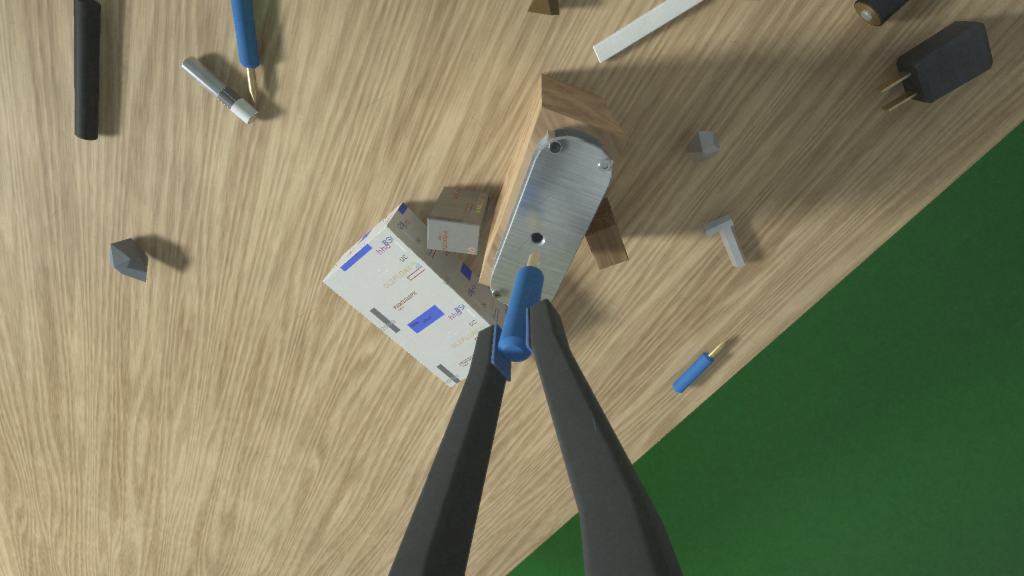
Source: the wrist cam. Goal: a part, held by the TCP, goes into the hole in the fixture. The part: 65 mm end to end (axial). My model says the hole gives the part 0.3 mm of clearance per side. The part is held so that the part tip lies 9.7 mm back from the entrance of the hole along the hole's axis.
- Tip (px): (536, 249)
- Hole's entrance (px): (537, 239)
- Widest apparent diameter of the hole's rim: 12 px
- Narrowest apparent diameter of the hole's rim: 11 px
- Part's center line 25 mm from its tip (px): (529, 281)
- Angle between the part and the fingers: 8°
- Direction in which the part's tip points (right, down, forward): [0.15, -0.55, 0.82]
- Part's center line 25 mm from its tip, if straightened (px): (535, 281)
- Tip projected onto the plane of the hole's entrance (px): (536, 239)

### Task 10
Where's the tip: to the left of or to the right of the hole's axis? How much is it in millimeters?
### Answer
0.2 mm left

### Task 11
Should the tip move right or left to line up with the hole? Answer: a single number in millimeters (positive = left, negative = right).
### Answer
-0.2

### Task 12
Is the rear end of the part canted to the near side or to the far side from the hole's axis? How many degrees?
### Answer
1° to the far side

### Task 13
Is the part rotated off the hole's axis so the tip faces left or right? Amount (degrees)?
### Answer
5° right

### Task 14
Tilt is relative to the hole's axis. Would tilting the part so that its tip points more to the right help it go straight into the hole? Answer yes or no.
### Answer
no
